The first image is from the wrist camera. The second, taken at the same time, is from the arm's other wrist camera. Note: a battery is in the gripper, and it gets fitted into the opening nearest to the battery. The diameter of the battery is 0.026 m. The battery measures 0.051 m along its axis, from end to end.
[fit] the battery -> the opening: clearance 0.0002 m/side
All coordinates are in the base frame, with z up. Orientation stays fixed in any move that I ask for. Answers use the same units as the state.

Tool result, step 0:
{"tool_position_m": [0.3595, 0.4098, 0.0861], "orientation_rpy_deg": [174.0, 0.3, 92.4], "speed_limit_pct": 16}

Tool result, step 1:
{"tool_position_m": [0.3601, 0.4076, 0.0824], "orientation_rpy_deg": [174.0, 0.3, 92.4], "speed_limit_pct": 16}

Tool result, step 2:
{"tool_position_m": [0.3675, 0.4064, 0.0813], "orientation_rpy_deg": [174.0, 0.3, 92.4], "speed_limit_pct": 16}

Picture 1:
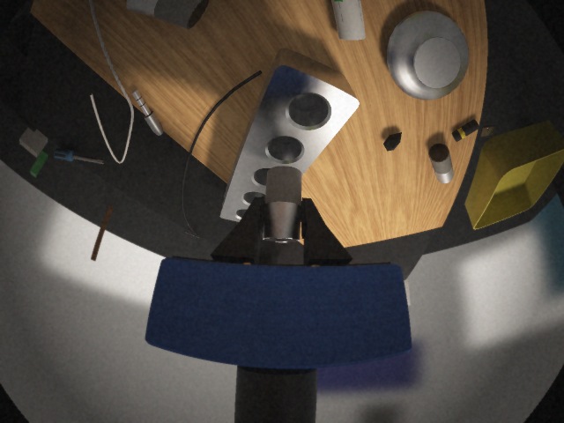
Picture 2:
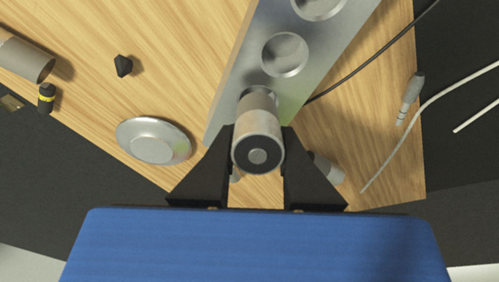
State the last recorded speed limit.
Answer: 16%
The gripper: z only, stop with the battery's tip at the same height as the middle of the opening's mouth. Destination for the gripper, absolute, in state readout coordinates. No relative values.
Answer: [0.3675, 0.4064, 0.0645]
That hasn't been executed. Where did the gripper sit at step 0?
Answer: [0.3595, 0.4098, 0.0861]
